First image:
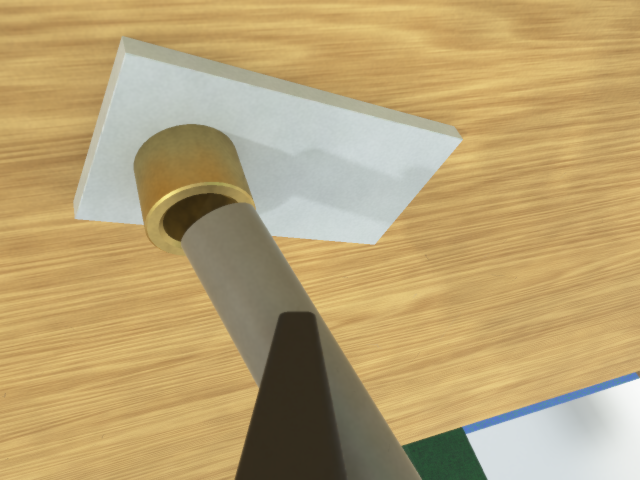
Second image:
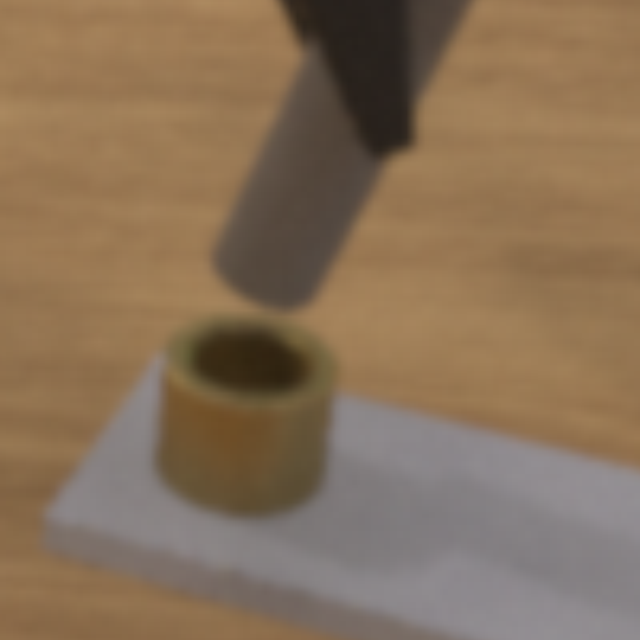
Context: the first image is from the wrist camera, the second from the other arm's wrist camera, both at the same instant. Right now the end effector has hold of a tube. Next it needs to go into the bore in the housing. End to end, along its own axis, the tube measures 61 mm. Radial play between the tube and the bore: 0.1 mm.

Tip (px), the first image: (218, 228)
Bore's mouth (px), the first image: (202, 222)
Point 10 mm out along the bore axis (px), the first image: (213, 263)
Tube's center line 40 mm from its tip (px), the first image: (338, 433)
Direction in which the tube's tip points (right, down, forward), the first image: [-0.52, -0.80, 0.31]
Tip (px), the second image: (265, 270)
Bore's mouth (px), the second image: (250, 357)
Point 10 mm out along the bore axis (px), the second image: (258, 287)
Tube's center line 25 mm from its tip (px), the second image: (342, 118)
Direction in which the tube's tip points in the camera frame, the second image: [-0.28, 0.71, 0.64]
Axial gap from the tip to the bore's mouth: 8.0 mm
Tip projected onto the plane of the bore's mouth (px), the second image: (259, 325)
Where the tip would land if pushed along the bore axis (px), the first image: (209, 195)
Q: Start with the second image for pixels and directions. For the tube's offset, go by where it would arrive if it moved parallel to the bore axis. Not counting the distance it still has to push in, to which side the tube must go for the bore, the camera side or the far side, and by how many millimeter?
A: To the camera side, 7.6 mm.
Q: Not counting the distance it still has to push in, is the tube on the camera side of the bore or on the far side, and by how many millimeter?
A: On the far side, 7.6 mm.
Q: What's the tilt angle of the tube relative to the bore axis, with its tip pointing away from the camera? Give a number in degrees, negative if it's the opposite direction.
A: +9
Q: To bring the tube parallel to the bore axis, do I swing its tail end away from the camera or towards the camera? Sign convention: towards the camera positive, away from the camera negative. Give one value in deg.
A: -9
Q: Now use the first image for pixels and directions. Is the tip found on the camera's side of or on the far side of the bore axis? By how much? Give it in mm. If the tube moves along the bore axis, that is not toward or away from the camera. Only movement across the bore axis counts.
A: Camera's side, 7.1 mm
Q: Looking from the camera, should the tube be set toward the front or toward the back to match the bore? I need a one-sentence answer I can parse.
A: It should be set toward the back.
